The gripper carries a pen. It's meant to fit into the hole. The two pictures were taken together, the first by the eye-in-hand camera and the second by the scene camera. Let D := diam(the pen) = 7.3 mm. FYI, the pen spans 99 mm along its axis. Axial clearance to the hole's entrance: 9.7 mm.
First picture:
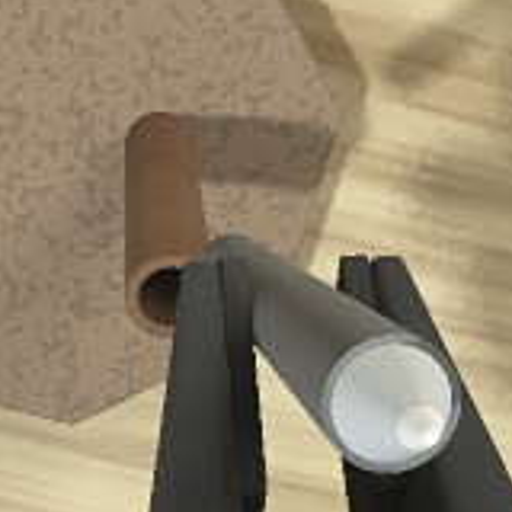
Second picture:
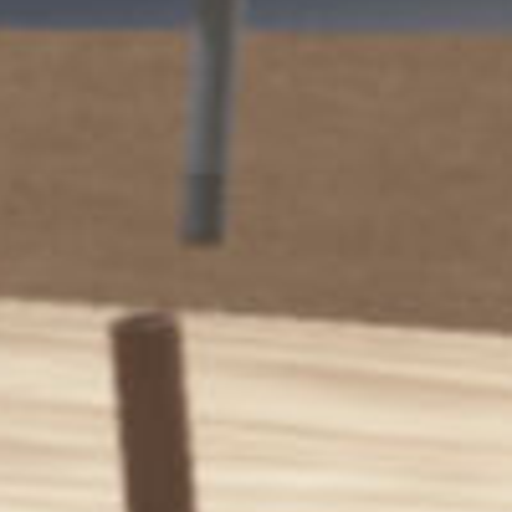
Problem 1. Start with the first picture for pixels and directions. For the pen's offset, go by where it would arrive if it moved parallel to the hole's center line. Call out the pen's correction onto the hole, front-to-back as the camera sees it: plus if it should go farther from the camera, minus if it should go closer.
+7.8 mm
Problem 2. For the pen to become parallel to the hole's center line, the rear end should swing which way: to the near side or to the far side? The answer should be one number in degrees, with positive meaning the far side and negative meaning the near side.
18
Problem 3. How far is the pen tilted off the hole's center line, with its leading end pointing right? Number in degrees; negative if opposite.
-3
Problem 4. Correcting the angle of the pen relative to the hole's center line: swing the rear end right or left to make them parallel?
left
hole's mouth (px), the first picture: (171, 298)
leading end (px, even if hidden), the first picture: (231, 263)
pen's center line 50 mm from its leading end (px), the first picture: (288, 313)
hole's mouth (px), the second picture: (144, 318)
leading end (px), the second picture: (202, 243)
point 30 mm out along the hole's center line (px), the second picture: (127, 123)
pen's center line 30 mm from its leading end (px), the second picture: (215, 47)
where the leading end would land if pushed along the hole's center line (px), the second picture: (207, 305)
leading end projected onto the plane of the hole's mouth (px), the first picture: (225, 232)
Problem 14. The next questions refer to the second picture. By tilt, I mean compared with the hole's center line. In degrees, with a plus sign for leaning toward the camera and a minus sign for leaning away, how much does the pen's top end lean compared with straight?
-16°
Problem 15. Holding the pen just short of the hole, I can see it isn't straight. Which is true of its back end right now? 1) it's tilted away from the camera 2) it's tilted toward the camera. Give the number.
1
